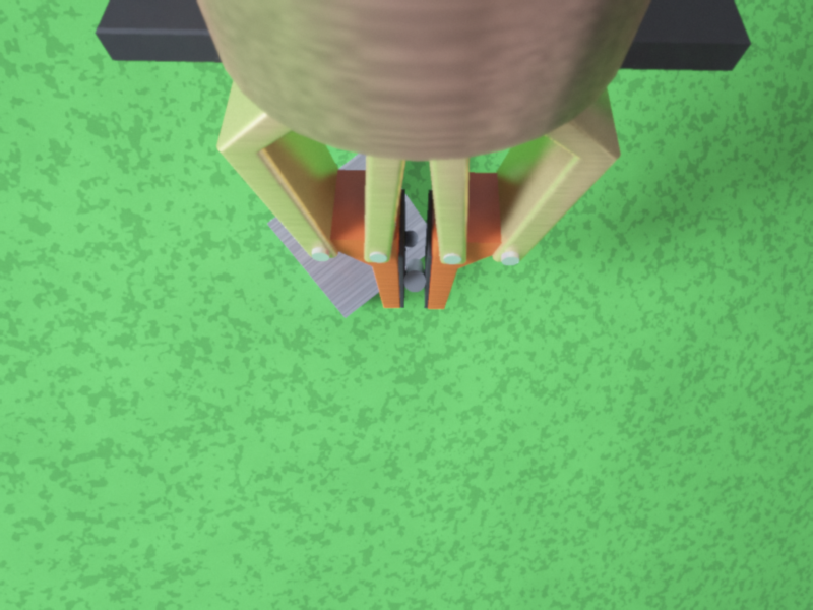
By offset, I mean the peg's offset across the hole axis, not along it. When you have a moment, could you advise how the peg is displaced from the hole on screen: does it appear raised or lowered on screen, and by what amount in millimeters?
Lowered, 9.7 mm

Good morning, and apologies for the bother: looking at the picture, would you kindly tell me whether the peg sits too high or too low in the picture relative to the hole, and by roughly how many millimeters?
Too low, by 9.7 mm

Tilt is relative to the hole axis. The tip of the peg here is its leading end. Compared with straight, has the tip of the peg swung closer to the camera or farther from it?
farther

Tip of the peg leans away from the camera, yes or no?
Yes
